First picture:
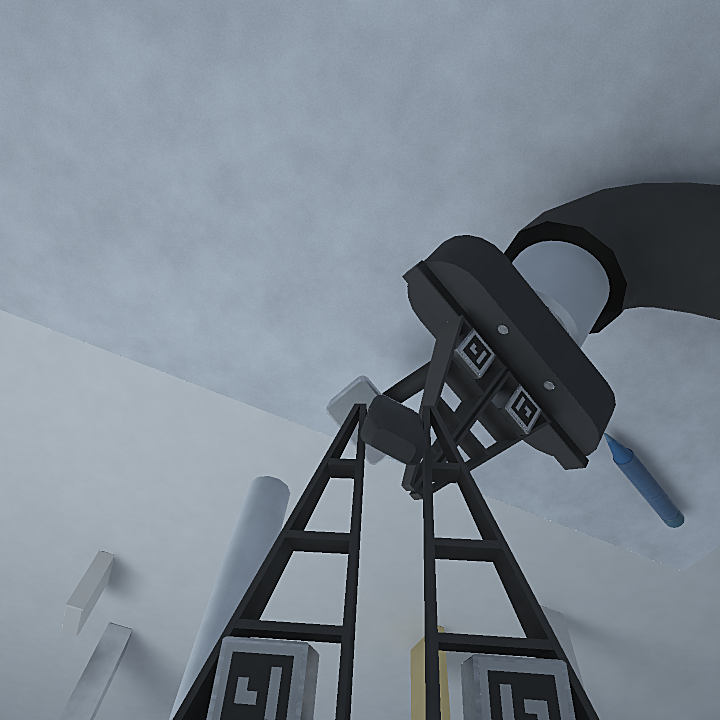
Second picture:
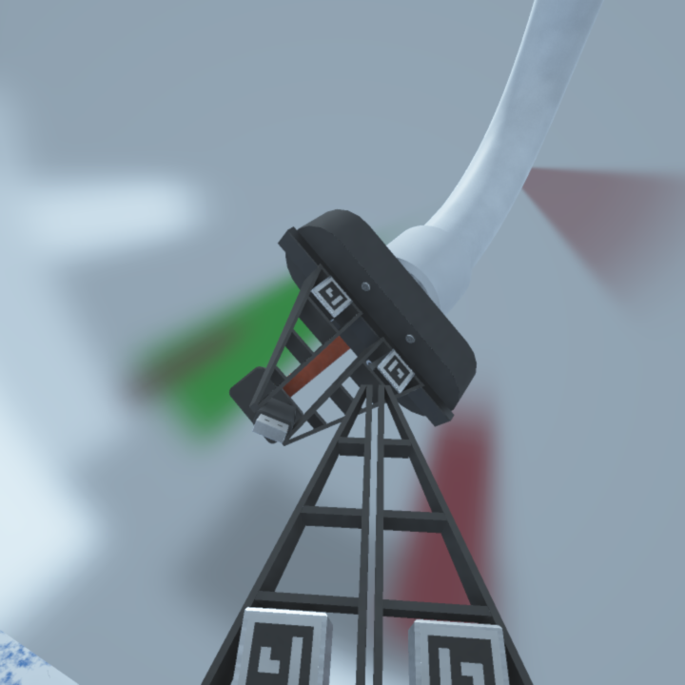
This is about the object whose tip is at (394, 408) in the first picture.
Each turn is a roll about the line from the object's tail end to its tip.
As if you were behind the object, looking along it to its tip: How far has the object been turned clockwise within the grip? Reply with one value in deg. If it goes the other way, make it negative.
26.3
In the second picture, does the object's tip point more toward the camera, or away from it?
toward
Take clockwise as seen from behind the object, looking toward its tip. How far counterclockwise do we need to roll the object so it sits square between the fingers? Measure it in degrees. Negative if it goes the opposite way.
26.3
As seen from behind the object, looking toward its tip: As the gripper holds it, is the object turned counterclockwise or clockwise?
clockwise
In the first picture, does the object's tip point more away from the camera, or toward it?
away
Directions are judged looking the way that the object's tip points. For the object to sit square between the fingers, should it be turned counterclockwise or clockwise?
counterclockwise
